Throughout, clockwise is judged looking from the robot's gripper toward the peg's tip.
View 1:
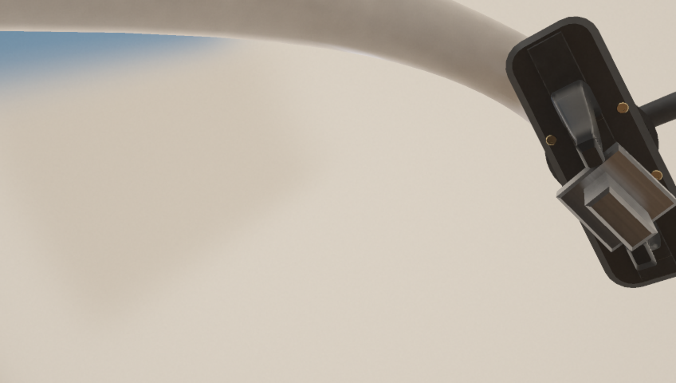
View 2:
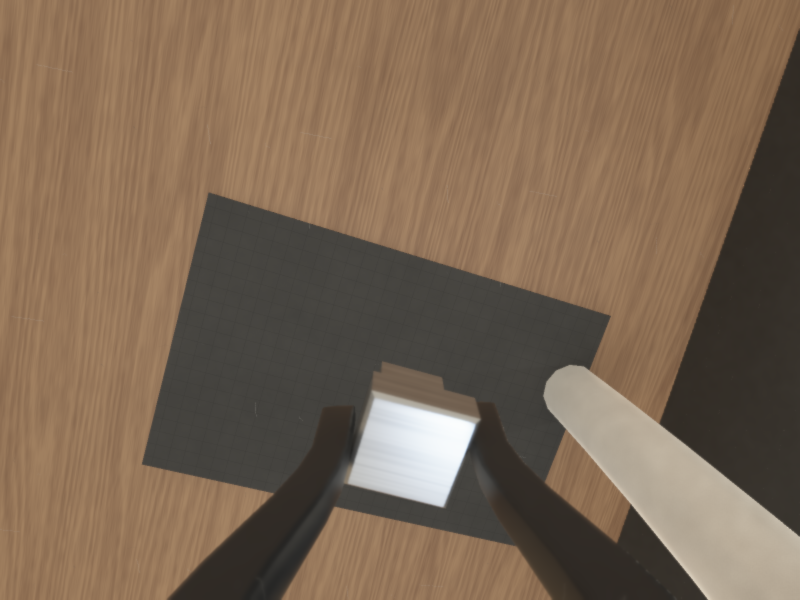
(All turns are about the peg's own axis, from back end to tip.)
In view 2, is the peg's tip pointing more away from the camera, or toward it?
away

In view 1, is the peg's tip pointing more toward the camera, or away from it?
toward

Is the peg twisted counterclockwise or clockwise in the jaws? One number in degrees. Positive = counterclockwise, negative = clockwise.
-18
